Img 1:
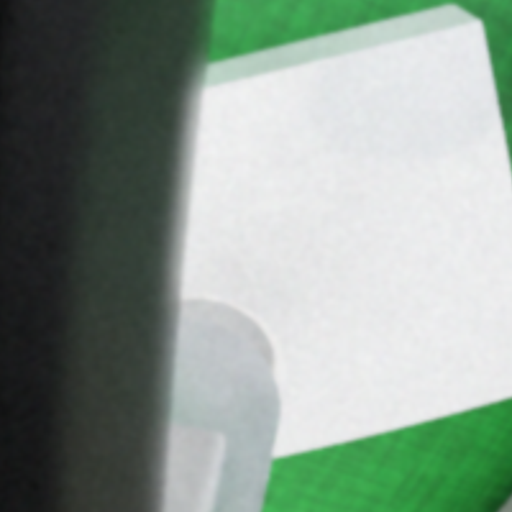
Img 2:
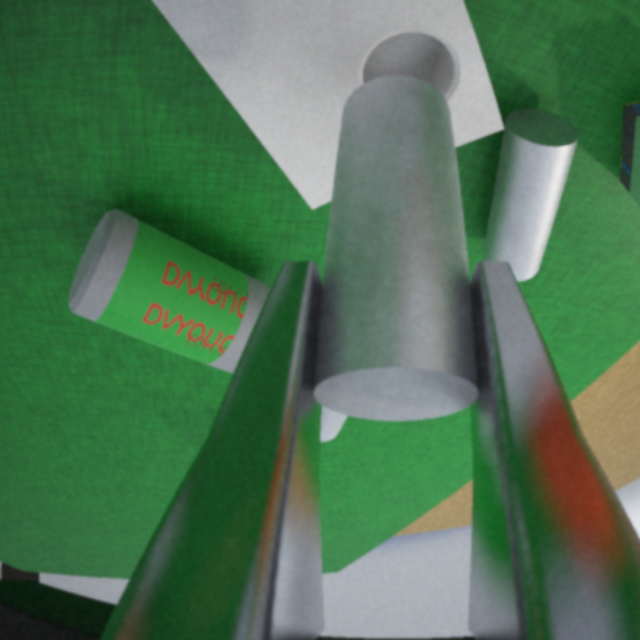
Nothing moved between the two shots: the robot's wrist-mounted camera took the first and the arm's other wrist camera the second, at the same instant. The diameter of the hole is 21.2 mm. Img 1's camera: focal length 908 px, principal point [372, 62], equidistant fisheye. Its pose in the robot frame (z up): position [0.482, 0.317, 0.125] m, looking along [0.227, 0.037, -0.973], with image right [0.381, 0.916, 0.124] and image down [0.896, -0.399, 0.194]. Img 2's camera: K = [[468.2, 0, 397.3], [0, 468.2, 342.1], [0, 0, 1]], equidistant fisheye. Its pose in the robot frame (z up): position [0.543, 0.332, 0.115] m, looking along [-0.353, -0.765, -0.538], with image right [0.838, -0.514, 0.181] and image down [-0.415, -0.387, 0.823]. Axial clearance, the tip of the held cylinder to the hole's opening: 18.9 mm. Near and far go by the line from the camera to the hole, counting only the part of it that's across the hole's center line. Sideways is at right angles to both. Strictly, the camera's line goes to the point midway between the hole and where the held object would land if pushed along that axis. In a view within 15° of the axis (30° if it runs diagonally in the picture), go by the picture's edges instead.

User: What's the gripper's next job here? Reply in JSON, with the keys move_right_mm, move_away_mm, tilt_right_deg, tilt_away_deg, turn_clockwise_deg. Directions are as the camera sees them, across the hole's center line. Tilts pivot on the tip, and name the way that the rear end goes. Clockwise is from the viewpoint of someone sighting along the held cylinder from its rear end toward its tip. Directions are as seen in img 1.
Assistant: {"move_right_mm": 0.6, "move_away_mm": 6.6, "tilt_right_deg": 8, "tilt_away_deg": 10, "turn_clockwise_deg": 0}
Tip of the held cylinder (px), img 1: [191, 403]
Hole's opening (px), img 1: [199, 370]
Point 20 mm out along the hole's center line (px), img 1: [191, 454]
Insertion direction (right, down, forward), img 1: [-0.12, -0.19, 0.97]
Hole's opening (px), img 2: [410, 76]
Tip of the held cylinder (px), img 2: [396, 119]
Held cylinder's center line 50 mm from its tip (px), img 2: [396, 363]
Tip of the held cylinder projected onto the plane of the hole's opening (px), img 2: [381, 80]
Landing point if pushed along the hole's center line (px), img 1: [199, 328]
